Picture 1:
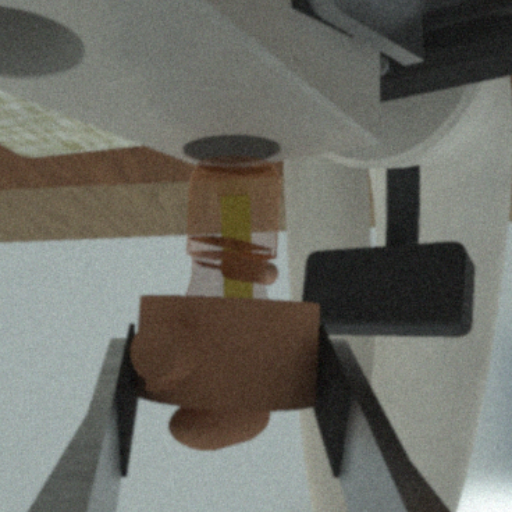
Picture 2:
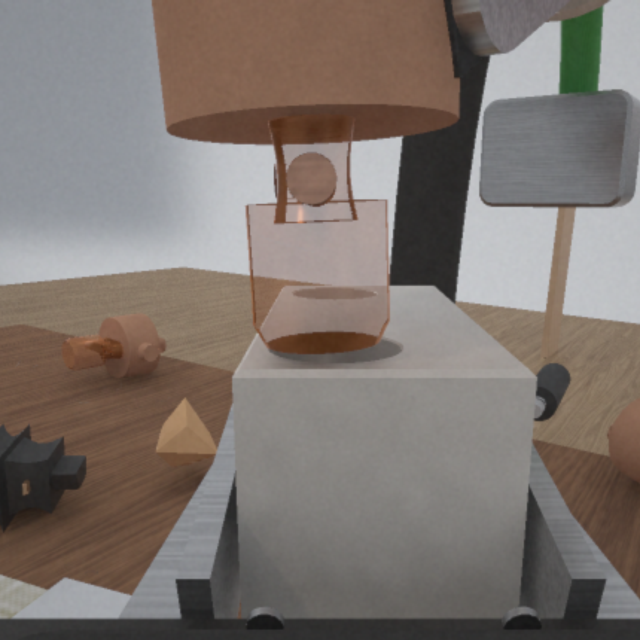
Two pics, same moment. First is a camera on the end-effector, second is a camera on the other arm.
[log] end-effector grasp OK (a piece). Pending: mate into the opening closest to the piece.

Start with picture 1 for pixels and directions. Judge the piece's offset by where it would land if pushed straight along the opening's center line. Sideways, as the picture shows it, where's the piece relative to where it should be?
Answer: Too far right

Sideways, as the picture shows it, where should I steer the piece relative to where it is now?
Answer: Further left

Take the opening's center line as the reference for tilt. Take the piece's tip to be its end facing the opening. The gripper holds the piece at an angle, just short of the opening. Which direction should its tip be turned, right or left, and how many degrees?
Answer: Left, 3 degrees

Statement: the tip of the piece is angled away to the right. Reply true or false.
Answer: true

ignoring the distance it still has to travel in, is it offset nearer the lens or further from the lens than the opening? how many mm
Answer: further from the lens, 6 mm

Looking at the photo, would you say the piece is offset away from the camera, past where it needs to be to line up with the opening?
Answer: Yes
